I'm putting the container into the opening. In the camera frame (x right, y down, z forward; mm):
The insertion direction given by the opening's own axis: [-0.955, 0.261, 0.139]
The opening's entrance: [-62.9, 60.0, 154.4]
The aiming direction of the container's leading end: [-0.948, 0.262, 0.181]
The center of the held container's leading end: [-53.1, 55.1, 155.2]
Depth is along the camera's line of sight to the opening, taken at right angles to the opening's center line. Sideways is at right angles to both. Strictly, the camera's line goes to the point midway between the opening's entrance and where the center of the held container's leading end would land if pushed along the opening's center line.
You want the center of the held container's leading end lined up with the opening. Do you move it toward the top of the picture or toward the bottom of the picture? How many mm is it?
down, 2.7 mm

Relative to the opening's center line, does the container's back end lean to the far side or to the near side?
near side

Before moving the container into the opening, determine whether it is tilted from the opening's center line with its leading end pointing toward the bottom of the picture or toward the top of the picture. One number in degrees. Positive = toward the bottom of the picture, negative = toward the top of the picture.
0

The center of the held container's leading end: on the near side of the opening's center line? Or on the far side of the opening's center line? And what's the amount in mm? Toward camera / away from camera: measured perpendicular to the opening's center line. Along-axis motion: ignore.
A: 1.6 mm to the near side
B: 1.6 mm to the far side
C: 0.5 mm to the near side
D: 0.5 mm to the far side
B
